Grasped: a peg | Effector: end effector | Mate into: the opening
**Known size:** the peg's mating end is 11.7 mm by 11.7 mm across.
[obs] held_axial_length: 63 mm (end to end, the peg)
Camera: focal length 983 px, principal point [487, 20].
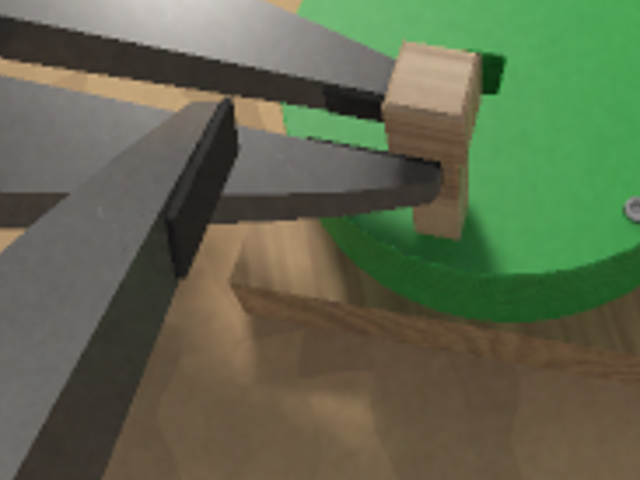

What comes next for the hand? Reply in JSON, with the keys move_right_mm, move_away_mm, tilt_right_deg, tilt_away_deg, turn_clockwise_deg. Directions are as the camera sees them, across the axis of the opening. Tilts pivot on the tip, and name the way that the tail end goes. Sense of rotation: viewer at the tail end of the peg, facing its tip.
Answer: {"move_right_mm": 12.0, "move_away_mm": 43.0, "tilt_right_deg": -1, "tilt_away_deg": 2, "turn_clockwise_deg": -1}
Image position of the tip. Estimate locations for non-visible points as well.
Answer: [442, 215]
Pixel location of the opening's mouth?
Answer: [478, 72]
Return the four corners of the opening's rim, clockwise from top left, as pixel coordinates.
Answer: [459, 49], [506, 56], [497, 95], [450, 88]
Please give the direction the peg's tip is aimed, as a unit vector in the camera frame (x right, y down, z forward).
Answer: [-0.01, 0.59, 0.81]
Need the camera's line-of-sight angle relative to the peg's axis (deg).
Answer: 25
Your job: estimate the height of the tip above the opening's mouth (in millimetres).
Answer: 0
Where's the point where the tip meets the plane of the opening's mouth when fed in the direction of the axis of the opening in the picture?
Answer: [442, 216]
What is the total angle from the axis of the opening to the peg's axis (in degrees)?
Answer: 2
